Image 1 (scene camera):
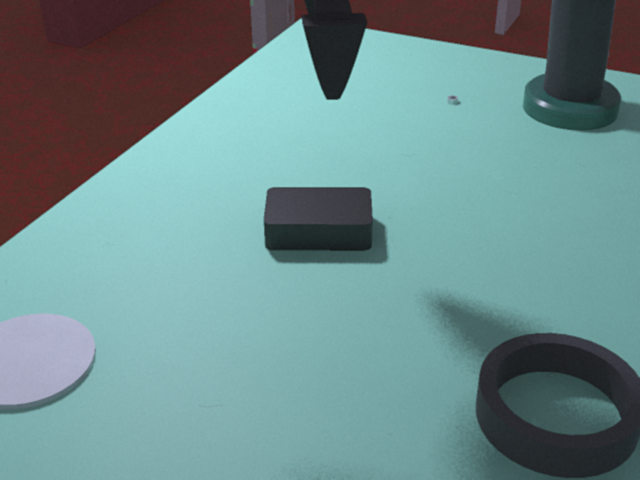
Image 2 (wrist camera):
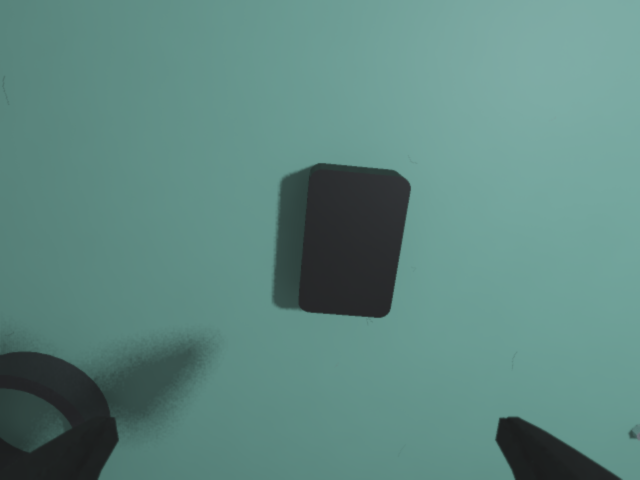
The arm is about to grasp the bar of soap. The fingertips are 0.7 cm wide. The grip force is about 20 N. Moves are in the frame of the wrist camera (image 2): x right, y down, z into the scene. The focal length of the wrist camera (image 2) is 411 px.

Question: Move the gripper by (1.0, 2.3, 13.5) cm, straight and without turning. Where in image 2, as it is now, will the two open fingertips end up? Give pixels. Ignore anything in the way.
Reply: (249, 362) and (415, 362)

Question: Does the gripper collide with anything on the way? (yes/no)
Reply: no

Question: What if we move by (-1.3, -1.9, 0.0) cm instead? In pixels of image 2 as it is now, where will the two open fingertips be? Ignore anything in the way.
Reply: (67, 355) and (447, 356)

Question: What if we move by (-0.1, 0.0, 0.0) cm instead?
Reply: (112, 428) and (491, 428)

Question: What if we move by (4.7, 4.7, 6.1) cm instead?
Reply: (309, 476) and (548, 476)
